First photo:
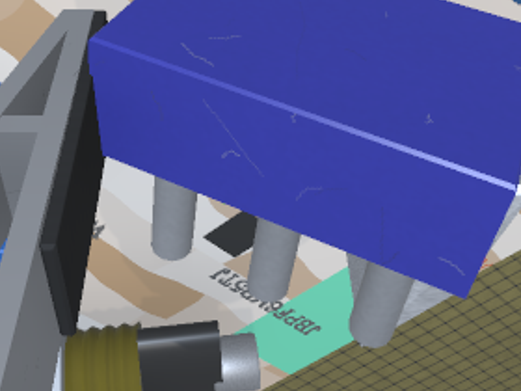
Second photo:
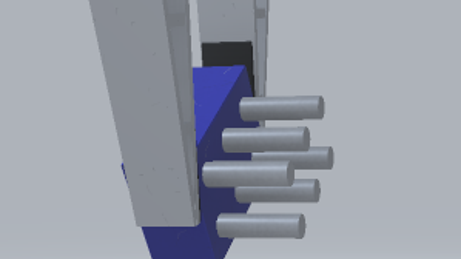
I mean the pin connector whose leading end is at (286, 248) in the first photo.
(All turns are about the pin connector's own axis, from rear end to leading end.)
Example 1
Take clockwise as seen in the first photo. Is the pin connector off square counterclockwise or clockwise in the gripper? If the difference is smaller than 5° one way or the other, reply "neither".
Clockwise
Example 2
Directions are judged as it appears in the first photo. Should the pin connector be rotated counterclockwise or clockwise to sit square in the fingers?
Counterclockwise
